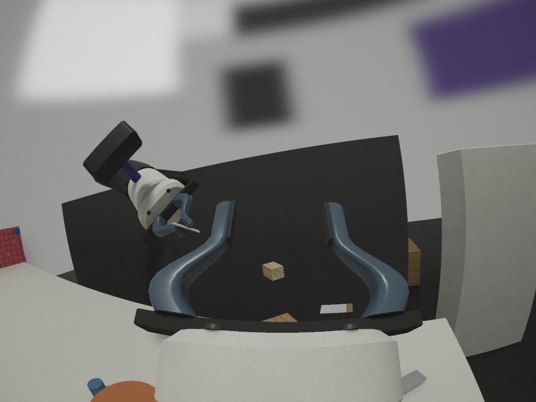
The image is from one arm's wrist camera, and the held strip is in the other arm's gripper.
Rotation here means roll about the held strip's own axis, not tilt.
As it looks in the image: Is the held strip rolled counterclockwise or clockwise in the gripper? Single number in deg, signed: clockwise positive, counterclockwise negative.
-24.5
